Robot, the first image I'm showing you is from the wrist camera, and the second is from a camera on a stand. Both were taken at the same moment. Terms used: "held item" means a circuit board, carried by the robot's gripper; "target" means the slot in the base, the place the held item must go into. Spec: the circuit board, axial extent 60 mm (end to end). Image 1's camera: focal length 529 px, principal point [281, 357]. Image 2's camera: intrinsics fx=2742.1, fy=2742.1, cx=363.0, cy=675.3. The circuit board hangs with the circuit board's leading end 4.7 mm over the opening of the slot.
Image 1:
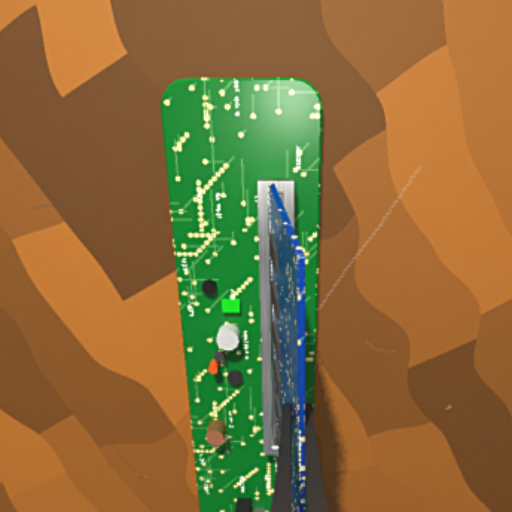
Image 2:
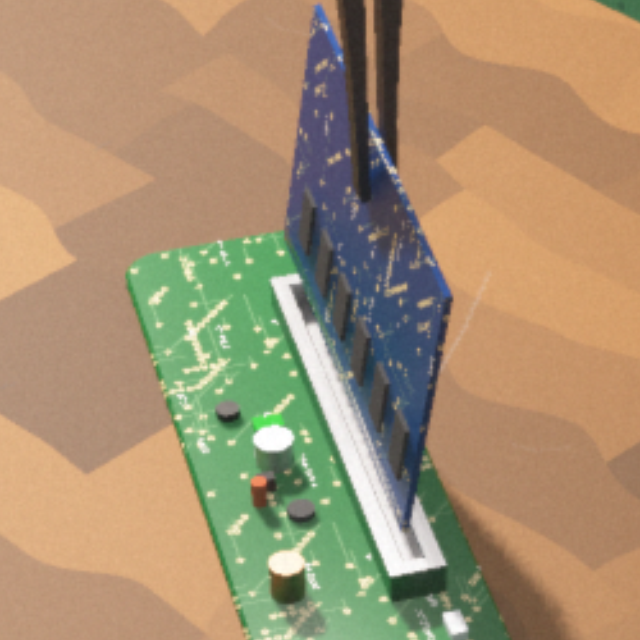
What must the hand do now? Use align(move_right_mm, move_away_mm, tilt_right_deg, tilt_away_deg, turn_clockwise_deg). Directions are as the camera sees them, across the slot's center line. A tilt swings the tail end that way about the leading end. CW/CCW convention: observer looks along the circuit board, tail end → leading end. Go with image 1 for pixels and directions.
align(0.9, 6.1, -8, -5, 1)
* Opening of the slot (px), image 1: [277, 335]
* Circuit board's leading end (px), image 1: [275, 324]
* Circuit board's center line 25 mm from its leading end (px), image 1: [284, 364]
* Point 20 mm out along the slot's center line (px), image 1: [275, 361]
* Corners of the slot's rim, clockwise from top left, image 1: [269, 194], [282, 194], [283, 446], [273, 446]
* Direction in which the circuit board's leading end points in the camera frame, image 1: [-0.12, -0.53, 0.84]
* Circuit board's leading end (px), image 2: [342, 377]
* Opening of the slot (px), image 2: [352, 413]
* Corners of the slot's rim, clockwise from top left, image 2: [290, 285], [307, 282], [422, 555], [403, 559]
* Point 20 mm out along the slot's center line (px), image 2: [349, 334]
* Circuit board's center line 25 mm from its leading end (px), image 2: [357, 283]
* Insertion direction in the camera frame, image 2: [0.03, 0.73, 0.69]
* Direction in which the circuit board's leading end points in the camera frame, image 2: [-0.12, 0.68, 0.72]
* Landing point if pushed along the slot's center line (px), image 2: [343, 395]
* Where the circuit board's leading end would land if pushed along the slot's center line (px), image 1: [275, 318]

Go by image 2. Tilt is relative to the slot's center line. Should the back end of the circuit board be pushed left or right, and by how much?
Left, 9°
